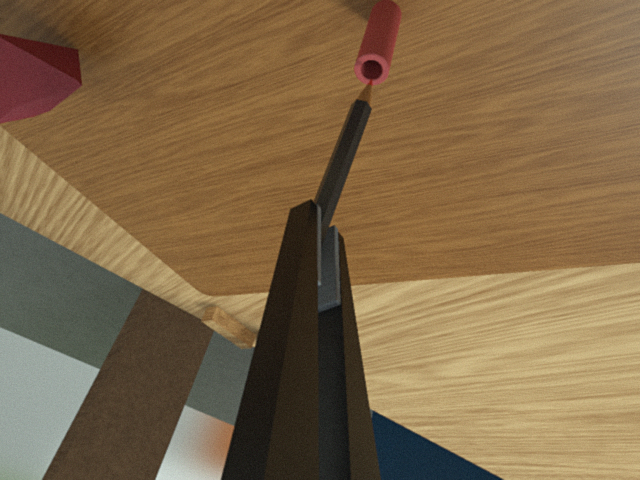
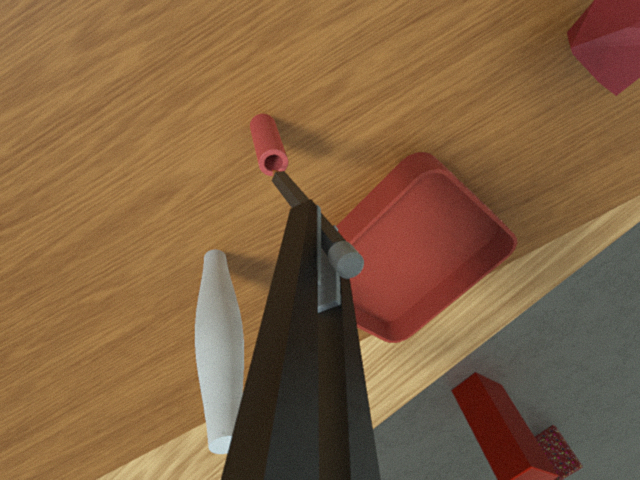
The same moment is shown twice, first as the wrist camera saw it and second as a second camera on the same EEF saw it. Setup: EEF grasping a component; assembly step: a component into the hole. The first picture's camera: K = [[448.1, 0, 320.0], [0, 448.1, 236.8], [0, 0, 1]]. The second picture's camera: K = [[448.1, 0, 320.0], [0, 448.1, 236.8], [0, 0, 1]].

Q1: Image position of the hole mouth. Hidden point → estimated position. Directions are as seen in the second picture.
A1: [273, 163]
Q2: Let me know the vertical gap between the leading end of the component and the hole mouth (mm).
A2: 6.3 mm
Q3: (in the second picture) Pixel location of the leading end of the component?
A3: [273, 170]
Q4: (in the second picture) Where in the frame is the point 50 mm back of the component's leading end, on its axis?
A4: [305, 210]
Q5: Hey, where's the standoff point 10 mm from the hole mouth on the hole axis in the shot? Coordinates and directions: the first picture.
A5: [367, 85]
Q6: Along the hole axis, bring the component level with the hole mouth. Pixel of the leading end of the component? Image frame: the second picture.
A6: [271, 163]
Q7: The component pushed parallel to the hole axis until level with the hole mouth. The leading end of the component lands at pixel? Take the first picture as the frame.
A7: [374, 70]
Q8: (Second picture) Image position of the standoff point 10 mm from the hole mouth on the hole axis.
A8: [276, 174]
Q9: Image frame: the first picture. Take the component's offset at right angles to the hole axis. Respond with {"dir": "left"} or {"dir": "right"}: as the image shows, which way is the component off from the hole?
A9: {"dir": "right"}
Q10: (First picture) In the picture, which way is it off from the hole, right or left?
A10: right
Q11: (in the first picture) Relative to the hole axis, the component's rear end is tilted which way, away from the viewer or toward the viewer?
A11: away
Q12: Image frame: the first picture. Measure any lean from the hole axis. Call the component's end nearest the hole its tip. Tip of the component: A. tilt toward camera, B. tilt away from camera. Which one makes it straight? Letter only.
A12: B
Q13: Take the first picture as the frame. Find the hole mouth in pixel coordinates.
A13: [371, 70]
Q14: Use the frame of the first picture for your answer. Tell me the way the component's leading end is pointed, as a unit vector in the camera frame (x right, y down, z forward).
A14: [0.32, -0.86, 0.39]
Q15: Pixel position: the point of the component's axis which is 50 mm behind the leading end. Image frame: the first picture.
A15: [330, 188]
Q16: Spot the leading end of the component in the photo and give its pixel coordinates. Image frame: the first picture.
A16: [371, 80]
